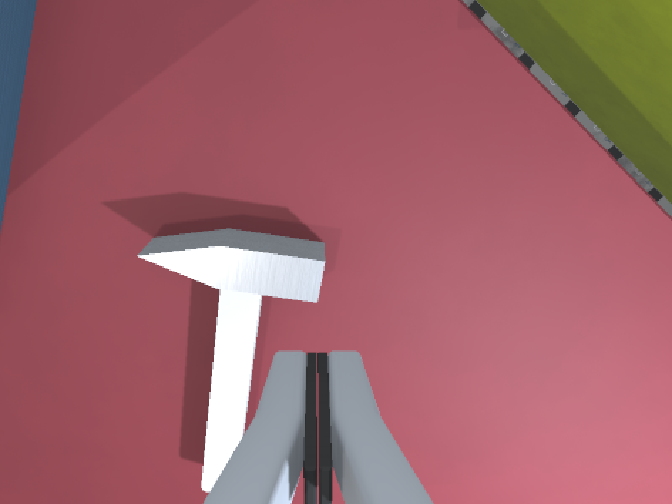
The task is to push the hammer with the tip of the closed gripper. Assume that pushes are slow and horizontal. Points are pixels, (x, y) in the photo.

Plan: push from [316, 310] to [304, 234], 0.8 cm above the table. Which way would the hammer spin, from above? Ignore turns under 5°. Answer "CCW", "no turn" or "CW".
CCW
